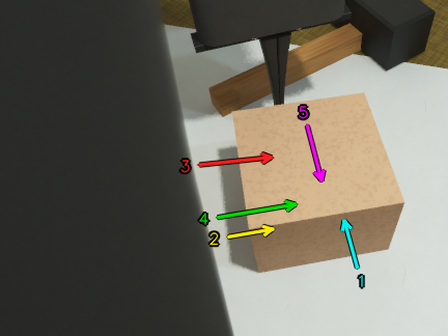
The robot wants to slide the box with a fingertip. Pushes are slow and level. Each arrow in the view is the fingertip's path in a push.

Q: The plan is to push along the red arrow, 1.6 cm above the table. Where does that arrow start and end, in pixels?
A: From (199, 164) to (271, 157)

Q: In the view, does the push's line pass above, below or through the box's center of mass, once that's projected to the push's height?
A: Above it

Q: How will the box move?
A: It slides, and turns clockwise by about 15° (seen from above).
